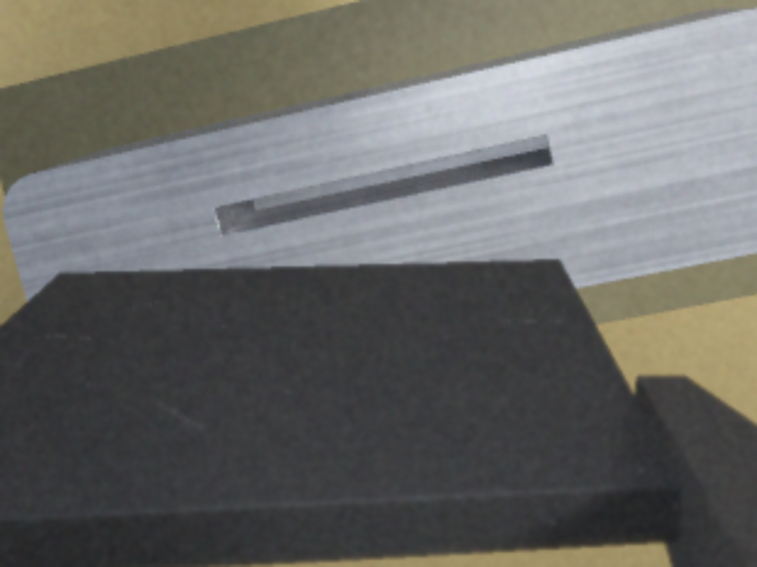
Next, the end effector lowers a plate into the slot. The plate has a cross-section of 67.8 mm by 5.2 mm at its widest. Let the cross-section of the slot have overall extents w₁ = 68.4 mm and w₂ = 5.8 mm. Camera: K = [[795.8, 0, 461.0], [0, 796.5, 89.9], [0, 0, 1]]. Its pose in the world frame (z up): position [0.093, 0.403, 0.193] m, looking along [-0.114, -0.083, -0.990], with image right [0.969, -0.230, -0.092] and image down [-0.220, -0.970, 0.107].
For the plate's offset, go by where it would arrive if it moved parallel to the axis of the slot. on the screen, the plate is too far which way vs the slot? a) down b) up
a

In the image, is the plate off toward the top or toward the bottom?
Bottom

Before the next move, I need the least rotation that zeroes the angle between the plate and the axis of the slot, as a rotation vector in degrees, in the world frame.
[-5, -9, 0]

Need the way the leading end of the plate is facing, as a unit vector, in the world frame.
[-0.15, 0.08, -0.98]

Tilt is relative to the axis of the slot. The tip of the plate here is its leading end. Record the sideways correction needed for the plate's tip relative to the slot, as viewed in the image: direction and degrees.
Right, 9.6°

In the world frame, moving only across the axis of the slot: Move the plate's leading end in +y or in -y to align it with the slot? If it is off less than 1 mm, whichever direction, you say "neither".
+y

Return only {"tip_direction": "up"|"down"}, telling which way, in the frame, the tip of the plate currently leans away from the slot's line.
{"tip_direction": "up"}

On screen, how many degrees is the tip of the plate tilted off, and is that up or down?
2.5°, up

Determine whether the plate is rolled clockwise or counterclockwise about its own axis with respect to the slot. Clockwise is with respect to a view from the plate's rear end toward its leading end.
Clockwise

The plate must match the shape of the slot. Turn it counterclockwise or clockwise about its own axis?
Counterclockwise
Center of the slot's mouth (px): (379, 187)
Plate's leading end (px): (316, 283)
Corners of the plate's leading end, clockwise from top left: (60, 272), (559, 258), (558, 293), (62, 309)
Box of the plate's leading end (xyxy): [60, 258, 559, 309]
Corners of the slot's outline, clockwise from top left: (214, 208), (546, 135), (553, 164), (221, 235)
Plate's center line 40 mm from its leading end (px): (269, 459)
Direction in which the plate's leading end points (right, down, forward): [-0.08, -0.15, 0.99]
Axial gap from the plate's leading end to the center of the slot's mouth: 48.2 mm
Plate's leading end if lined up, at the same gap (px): (311, 266)
